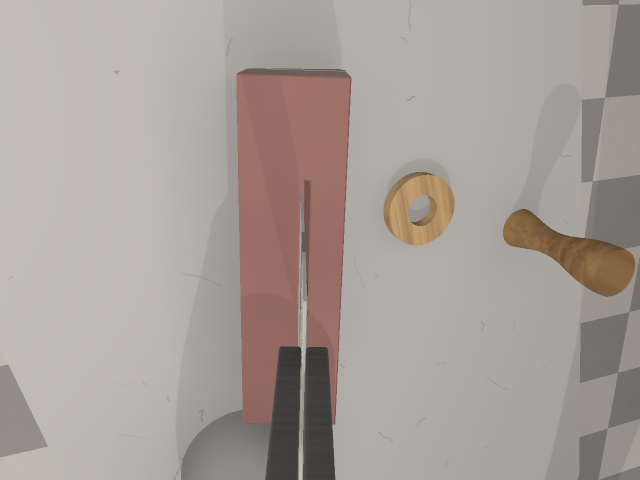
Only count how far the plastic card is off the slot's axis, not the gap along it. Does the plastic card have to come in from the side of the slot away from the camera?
Yes

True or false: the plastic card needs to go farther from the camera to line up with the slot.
False

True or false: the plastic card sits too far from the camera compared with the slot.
True

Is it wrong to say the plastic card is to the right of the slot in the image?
Yes

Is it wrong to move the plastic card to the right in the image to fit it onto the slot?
No
